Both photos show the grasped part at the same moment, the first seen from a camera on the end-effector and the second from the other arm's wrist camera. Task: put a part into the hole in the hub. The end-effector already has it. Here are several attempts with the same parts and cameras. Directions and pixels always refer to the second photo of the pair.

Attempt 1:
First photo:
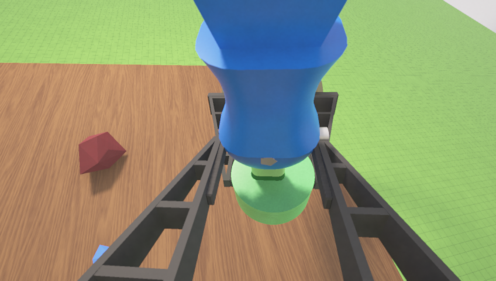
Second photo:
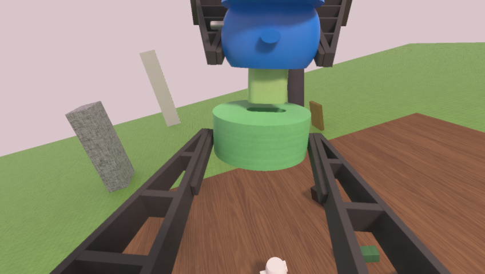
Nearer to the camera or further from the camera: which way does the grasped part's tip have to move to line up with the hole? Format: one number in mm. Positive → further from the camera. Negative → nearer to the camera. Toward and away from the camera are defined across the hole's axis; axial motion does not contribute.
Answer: 0.0

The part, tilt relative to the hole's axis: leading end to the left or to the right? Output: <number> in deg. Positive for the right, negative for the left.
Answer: 0.0

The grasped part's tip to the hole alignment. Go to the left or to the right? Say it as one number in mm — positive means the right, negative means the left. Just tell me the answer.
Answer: 0.0

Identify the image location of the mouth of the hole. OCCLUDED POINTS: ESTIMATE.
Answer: (266, 109)

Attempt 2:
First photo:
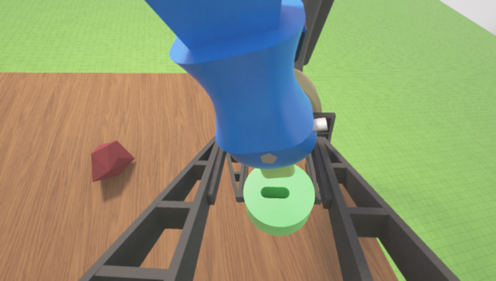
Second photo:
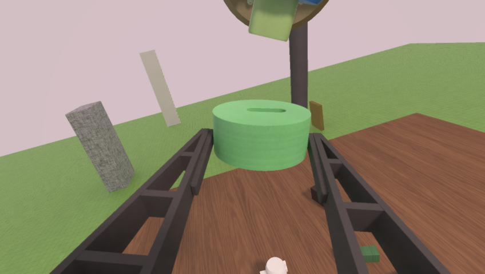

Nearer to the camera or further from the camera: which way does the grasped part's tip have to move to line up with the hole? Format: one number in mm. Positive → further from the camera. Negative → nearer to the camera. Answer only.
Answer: -2.5

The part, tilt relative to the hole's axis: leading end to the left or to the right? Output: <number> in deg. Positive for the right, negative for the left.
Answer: -11.5

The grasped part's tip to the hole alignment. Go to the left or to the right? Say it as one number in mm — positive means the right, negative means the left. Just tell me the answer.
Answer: 0.8

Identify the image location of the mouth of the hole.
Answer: (266, 109)

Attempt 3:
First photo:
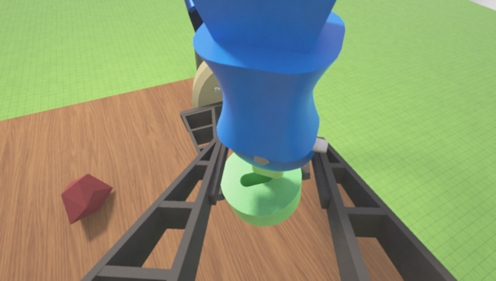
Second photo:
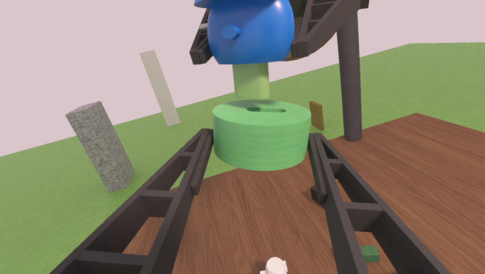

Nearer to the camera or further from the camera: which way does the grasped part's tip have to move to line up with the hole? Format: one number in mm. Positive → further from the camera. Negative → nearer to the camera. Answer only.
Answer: -0.2

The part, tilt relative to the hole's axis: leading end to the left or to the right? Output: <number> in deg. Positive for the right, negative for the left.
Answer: 5.7

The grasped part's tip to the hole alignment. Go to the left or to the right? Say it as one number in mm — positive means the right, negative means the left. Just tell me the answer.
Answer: 6.1

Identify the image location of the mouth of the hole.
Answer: (266, 109)

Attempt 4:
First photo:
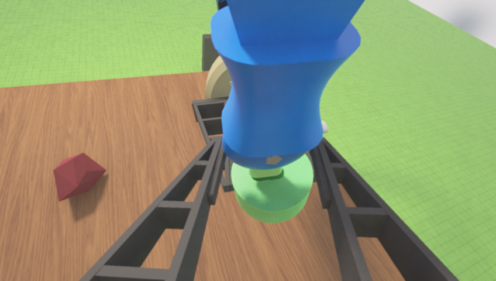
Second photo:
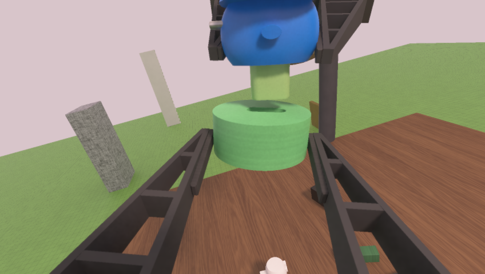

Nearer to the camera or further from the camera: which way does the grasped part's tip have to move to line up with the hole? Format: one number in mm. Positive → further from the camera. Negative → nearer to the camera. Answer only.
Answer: -1.3

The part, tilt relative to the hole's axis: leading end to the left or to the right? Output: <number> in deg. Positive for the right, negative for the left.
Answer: 4.0

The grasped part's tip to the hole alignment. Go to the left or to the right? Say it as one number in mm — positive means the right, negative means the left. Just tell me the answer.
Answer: -1.4

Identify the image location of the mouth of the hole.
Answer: (266, 109)
